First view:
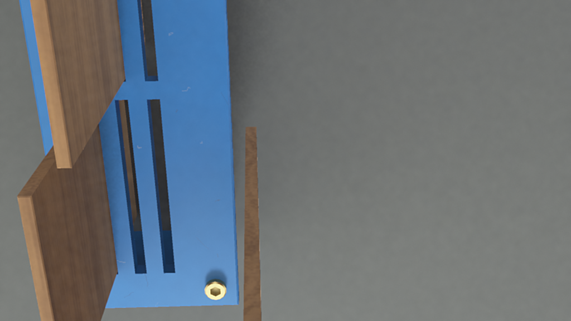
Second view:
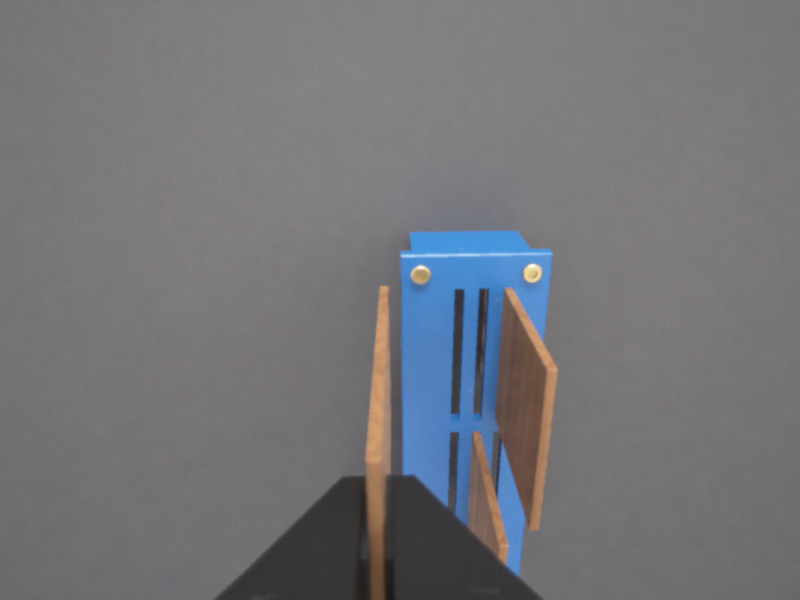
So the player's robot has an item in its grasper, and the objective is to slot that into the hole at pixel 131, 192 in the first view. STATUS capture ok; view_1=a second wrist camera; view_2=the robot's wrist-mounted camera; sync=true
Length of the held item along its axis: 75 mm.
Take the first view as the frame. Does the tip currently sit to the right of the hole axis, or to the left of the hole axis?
Right
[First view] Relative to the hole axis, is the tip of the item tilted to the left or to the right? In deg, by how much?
Left, 1 deg
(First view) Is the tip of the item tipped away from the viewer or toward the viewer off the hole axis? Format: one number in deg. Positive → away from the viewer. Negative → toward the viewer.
-2
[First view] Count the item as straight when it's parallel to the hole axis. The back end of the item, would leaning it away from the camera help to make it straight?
No
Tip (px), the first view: (253, 216)
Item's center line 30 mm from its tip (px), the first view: (254, 299)
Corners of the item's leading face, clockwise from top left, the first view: (245, 126), (256, 126), (260, 295), (251, 295)
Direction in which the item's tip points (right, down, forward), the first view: [-0.04, -0.45, 0.89]
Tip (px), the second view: (385, 359)
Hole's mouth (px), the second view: (480, 358)
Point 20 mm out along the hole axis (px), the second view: (492, 395)
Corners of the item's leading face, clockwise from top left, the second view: (380, 285), (388, 285), (391, 425), (383, 425)
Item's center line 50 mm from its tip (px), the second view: (381, 474)
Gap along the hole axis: 6.1 mm
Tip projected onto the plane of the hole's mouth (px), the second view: (385, 348)
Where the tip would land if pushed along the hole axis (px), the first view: (253, 203)
